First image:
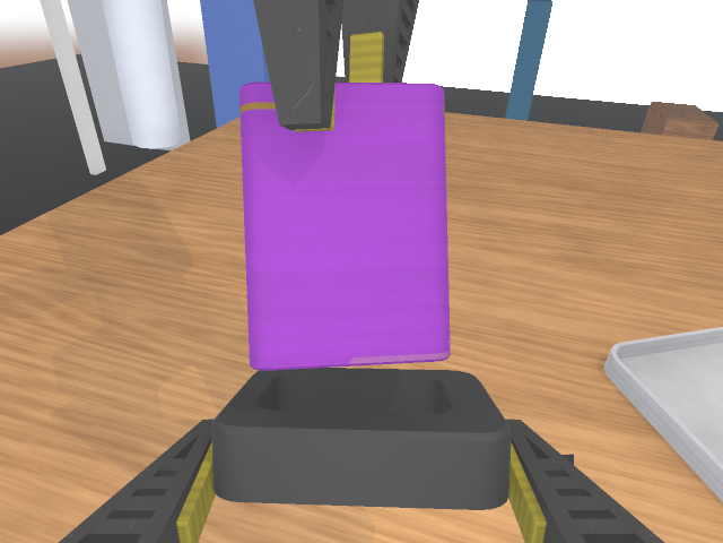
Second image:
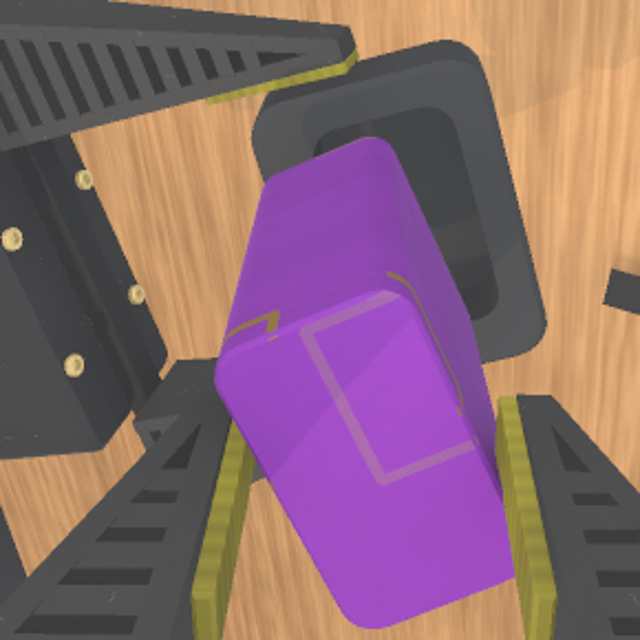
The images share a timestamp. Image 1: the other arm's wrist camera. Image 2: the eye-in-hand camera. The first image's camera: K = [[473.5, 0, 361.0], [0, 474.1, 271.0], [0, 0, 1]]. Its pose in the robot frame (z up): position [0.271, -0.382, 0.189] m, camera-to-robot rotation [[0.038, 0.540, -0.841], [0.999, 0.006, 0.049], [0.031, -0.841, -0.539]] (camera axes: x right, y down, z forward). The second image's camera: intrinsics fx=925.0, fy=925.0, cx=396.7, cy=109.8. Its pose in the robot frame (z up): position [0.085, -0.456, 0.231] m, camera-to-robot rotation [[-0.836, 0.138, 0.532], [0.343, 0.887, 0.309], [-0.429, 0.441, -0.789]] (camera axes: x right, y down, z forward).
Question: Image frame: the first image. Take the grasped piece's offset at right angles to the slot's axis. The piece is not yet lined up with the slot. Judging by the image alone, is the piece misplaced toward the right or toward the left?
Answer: Toward the left
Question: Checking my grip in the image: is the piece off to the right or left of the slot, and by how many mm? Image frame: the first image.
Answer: Left, 1.6 mm
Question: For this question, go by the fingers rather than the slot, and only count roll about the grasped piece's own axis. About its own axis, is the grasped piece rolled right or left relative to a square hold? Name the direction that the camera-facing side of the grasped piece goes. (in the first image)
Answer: right
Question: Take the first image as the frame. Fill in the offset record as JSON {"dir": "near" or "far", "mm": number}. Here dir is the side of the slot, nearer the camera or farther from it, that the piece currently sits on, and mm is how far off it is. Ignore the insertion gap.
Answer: {"dir": "near", "mm": 7.6}
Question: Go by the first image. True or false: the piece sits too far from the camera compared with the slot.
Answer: False
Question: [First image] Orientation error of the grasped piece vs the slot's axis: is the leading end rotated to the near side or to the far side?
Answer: near side
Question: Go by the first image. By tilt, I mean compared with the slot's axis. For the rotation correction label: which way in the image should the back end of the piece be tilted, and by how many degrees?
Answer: Right, 2.3°
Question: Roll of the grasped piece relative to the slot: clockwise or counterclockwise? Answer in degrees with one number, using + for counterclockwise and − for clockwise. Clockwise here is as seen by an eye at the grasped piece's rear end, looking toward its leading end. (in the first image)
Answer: 8.1
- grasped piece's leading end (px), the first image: [349, 354]
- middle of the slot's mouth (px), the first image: [355, 391]
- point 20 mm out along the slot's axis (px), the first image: [355, 316]
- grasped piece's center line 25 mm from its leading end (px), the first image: [345, 252]
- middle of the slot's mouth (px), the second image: [408, 228]
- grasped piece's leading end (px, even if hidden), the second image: [368, 260]
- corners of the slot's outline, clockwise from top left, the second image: [305, 136], [448, 99], [505, 313], [372, 344]
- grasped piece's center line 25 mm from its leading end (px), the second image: [371, 327]
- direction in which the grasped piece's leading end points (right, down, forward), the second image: [-0.05, -0.27, 0.96]
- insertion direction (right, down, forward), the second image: [-0.01, -0.33, 0.95]
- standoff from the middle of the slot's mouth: 11.9 mm
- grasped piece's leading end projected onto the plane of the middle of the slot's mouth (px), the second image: [370, 231]
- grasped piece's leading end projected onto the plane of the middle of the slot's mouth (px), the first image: [348, 401]
